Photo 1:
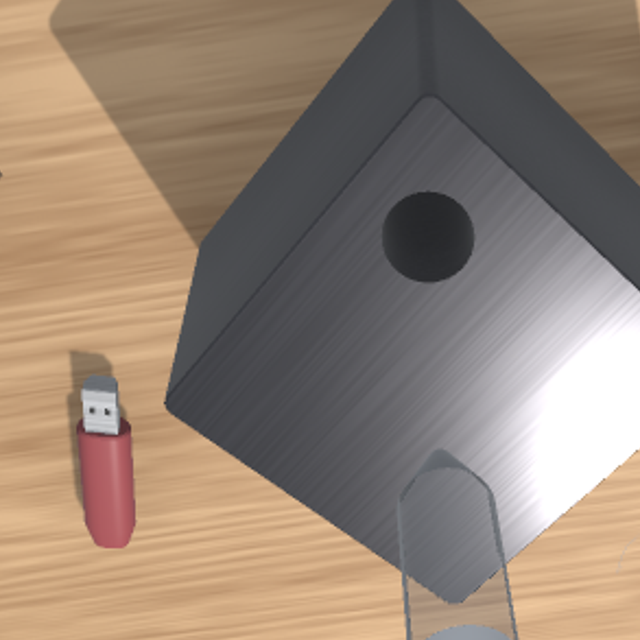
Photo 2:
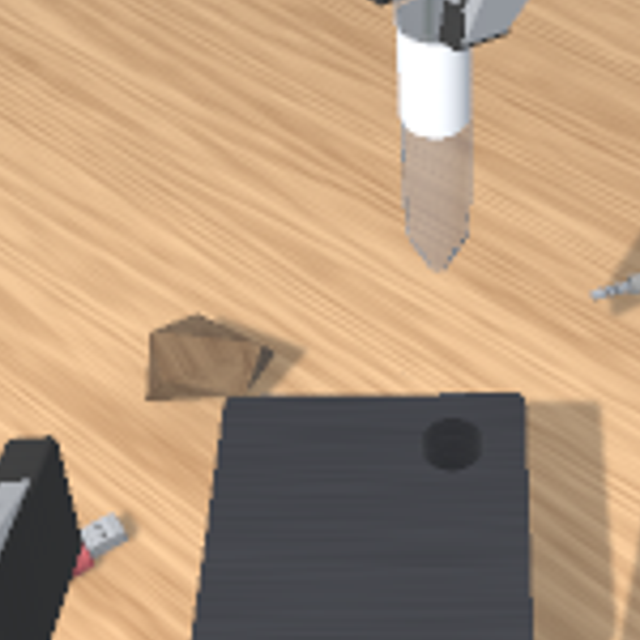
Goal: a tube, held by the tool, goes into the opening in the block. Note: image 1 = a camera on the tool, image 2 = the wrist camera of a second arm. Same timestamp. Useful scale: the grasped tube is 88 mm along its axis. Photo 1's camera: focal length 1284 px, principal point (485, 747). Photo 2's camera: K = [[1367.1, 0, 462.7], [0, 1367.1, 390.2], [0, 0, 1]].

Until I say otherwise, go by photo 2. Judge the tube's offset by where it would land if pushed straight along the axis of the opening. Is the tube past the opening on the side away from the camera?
No
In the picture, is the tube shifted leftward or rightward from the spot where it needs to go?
It's shifted leftward.
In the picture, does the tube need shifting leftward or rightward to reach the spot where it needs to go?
It needs shifting rightward.
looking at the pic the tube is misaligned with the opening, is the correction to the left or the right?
to the right
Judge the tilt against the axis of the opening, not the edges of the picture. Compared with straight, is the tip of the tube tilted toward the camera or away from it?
The tip is tilted 2° away from the camera.
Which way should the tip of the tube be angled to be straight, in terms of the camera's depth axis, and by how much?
Toward the camera, 2°
